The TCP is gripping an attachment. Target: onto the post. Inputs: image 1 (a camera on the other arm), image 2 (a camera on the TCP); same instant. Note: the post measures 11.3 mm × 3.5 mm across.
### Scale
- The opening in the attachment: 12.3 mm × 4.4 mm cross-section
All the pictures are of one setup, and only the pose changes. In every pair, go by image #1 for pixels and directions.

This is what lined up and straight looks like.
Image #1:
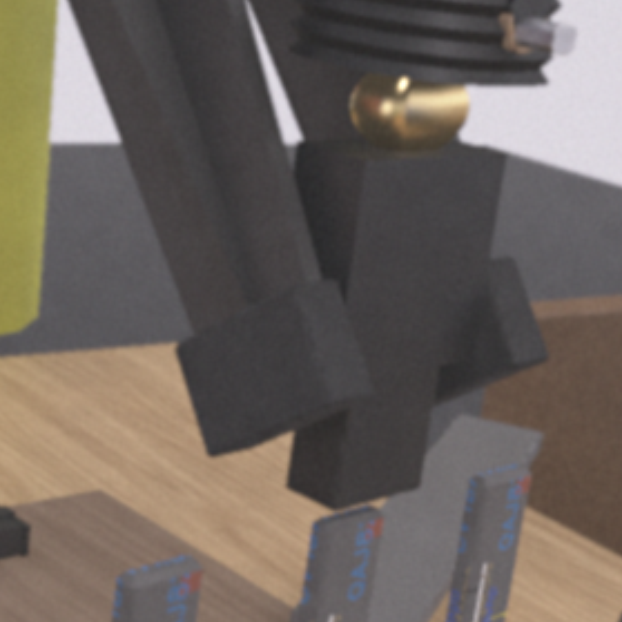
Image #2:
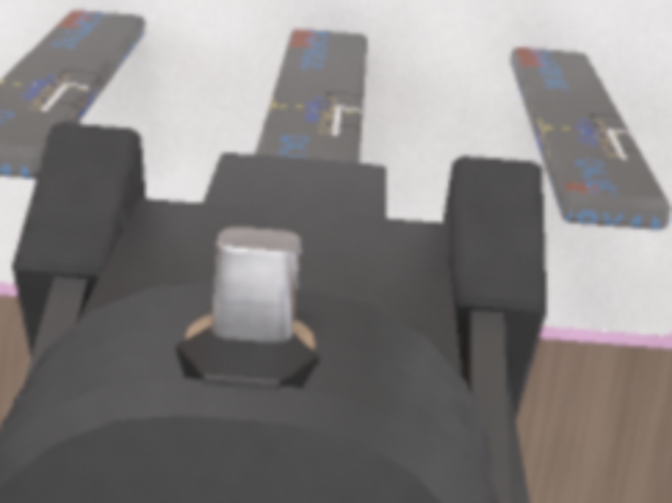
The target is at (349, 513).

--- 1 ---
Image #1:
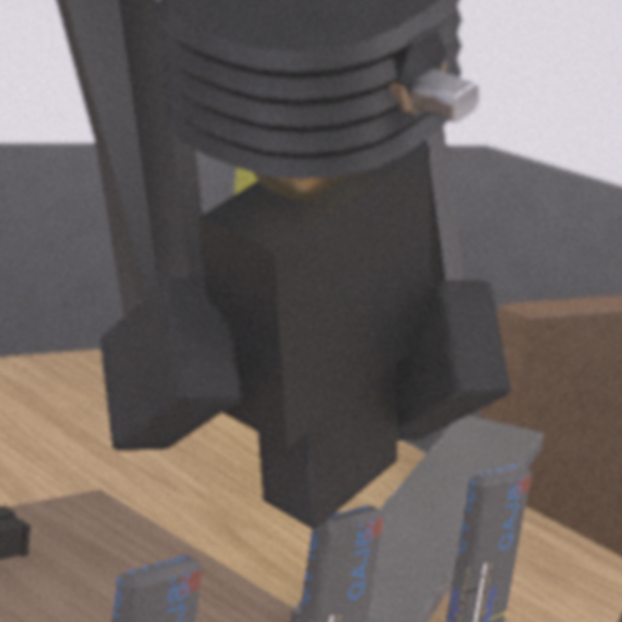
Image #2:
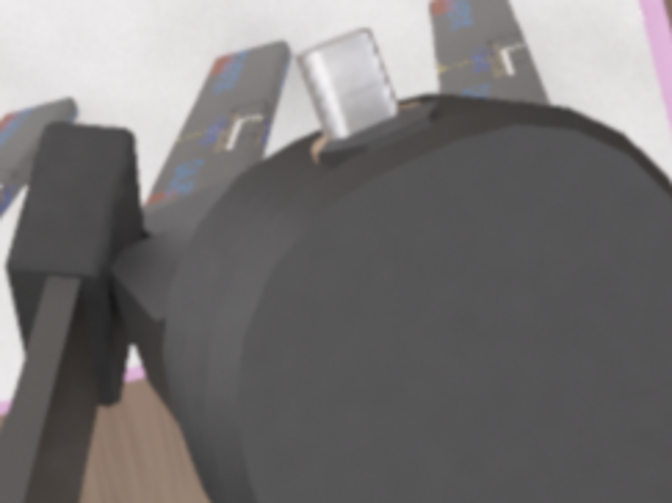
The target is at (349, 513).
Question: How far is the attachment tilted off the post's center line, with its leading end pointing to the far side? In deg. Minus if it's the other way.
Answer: +22

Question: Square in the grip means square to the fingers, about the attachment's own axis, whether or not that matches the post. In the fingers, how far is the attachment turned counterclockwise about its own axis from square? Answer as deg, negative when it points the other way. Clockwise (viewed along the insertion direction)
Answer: +26

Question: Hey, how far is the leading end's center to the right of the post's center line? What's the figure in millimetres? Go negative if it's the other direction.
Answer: -2.9

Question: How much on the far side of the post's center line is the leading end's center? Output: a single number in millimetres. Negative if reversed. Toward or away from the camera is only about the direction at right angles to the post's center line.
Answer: -2.2

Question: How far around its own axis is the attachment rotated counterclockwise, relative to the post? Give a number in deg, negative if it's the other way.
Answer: +4
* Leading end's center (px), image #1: (331, 481)
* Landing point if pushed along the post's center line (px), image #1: (325, 516)

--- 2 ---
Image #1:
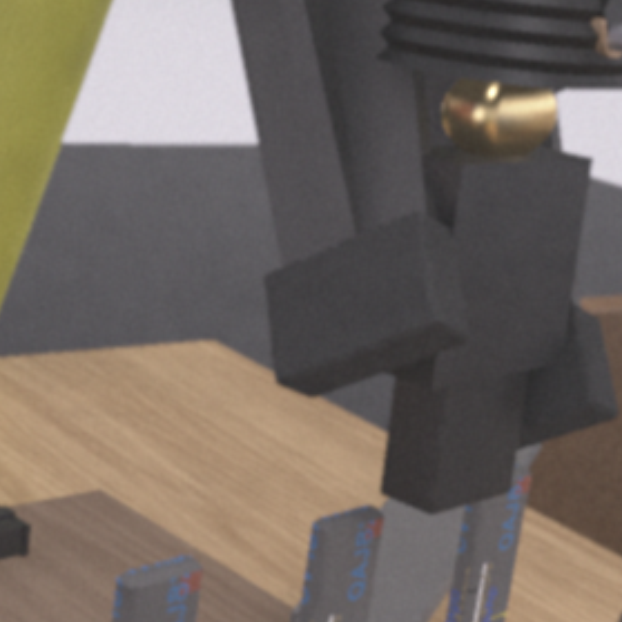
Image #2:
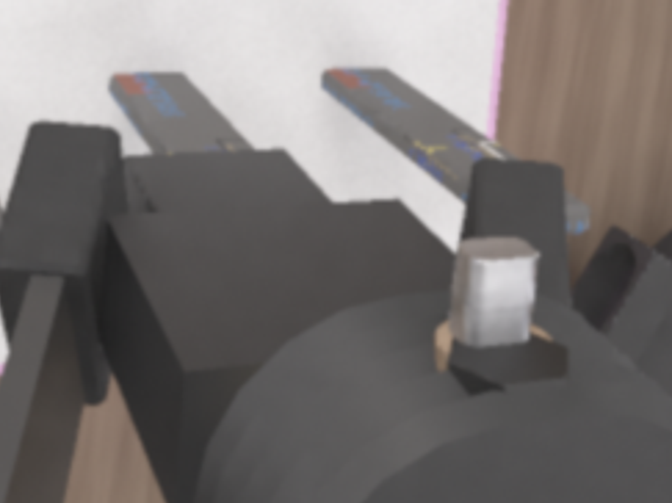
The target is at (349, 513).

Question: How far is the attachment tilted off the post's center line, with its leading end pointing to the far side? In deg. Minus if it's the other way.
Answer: -1

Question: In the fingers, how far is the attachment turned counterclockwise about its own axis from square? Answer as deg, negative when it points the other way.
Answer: -1

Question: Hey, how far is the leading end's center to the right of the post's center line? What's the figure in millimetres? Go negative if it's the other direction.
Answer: +11.6

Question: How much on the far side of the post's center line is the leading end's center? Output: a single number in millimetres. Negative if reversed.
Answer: +3.3

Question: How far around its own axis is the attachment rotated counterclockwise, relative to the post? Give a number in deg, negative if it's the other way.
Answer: 0
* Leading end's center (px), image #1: (445, 493)
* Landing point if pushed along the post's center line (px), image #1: (441, 519)

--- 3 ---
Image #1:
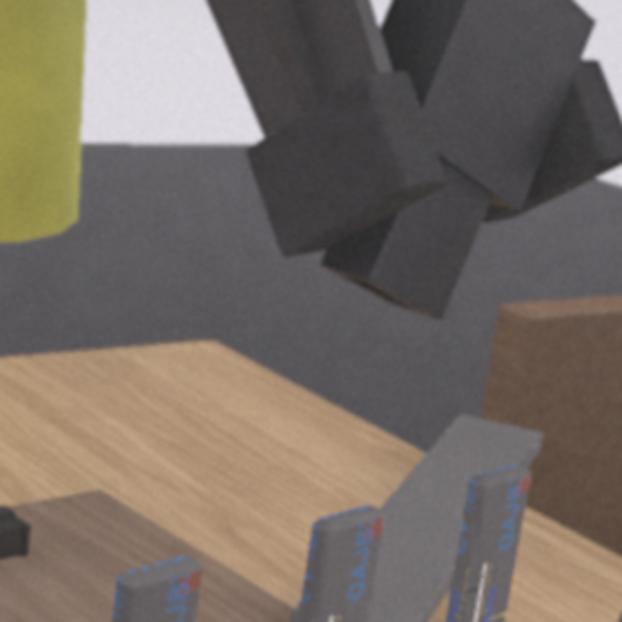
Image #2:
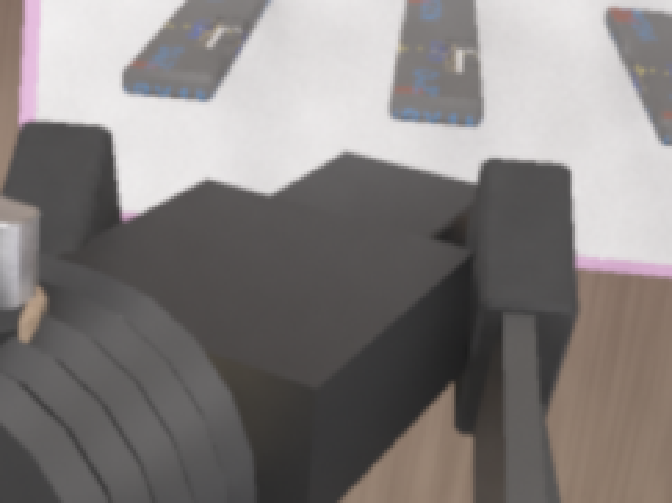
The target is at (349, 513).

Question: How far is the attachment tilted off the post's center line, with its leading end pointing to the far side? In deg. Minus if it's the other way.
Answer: -20

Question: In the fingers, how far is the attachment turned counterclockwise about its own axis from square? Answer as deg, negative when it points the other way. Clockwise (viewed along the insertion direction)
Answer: 0

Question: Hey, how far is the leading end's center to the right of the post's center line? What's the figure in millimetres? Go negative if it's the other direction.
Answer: -0.2

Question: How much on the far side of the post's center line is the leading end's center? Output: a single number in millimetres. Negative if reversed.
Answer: +2.3

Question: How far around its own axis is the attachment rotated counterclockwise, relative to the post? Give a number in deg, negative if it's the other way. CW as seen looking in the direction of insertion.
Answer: 0
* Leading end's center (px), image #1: (381, 293)
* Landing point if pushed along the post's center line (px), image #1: (349, 506)

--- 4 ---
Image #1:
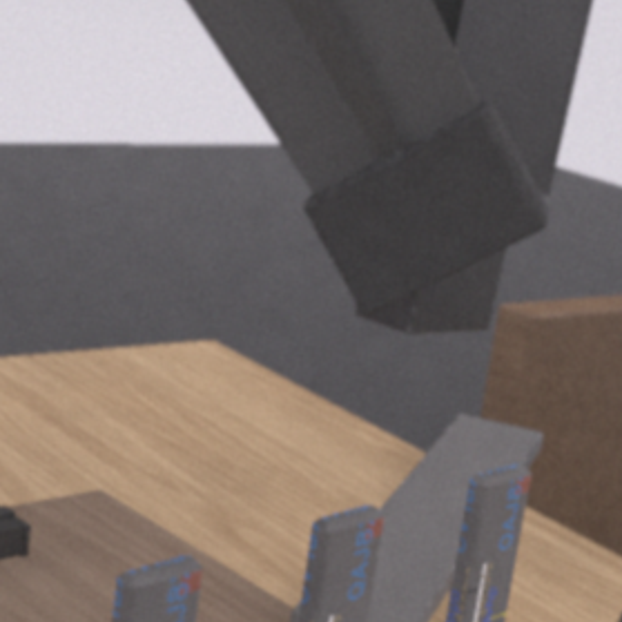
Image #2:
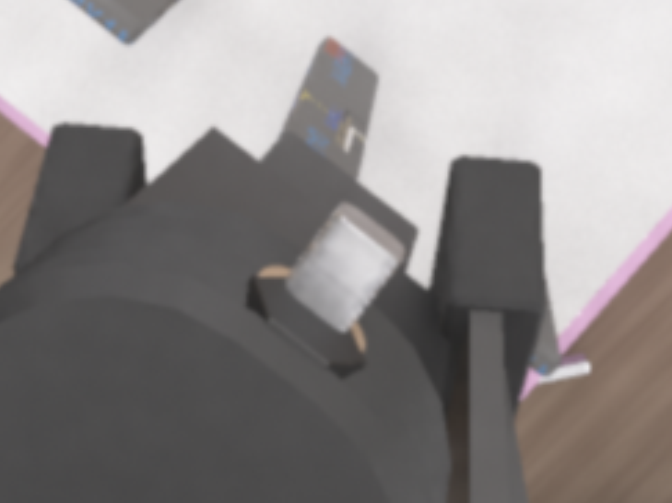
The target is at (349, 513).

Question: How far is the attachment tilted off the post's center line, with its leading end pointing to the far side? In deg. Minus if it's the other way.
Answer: -4

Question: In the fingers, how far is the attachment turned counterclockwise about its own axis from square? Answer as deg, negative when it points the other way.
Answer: -31

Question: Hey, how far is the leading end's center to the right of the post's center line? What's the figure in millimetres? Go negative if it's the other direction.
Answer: +5.3

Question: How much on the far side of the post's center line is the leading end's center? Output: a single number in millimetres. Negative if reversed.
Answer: -4.2

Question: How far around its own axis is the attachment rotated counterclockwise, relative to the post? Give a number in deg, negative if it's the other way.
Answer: +3
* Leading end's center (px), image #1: (422, 322)
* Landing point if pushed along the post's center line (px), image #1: (389, 532)

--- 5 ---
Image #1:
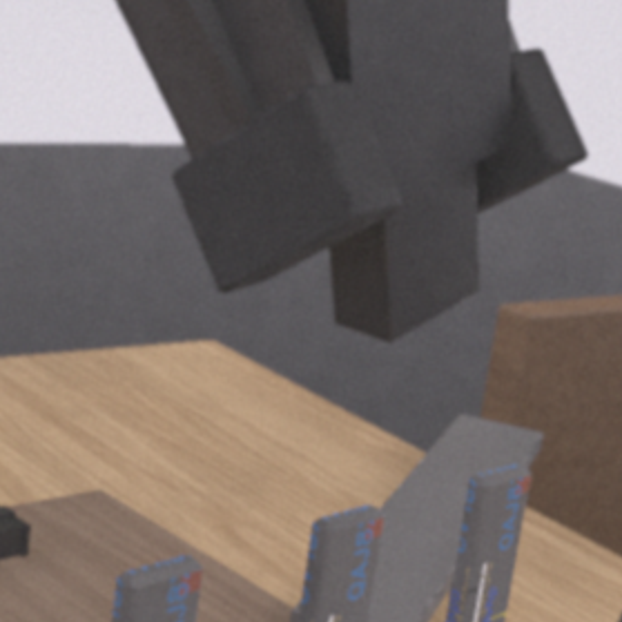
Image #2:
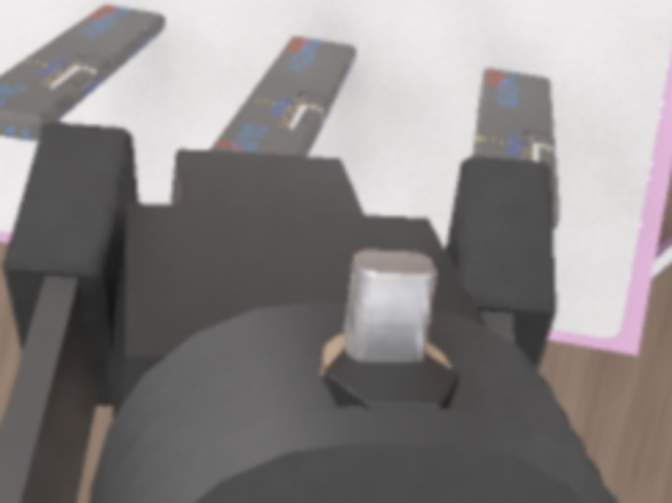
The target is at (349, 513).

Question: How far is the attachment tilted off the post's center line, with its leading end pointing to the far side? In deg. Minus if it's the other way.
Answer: +13

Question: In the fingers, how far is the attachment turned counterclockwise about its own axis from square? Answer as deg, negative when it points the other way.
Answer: -3

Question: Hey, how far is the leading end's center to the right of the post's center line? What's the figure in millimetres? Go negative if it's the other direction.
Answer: +3.2

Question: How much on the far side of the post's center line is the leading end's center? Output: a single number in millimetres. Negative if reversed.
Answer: -9.4

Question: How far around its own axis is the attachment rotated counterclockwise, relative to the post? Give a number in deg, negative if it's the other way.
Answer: +1
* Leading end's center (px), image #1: (407, 307)
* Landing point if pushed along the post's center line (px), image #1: (370, 545)
